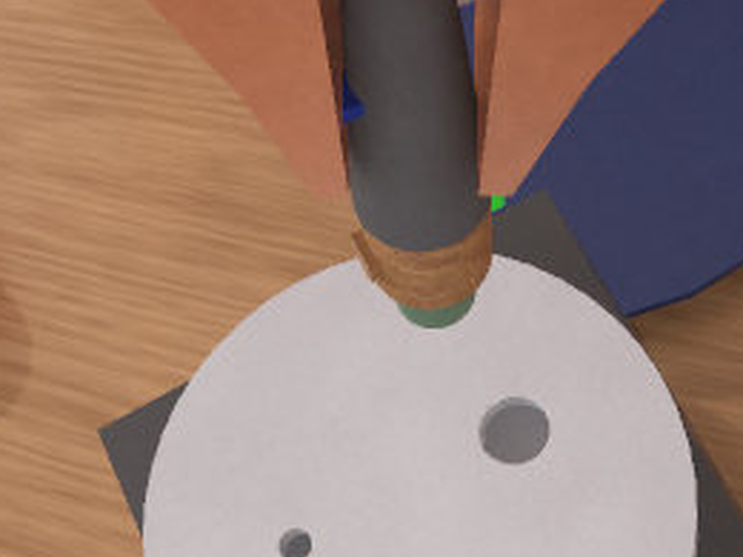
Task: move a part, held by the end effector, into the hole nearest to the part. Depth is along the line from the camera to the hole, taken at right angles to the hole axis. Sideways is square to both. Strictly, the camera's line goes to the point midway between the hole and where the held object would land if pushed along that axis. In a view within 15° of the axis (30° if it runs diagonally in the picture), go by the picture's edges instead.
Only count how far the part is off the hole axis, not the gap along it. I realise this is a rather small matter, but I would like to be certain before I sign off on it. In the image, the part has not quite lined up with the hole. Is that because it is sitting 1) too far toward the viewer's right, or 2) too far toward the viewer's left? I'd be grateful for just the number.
2

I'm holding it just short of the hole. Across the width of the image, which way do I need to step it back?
To the right.

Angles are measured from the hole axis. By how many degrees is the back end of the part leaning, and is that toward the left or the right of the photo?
8°, toward the right.

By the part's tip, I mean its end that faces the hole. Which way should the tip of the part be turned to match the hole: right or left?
Right

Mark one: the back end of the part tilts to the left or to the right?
right
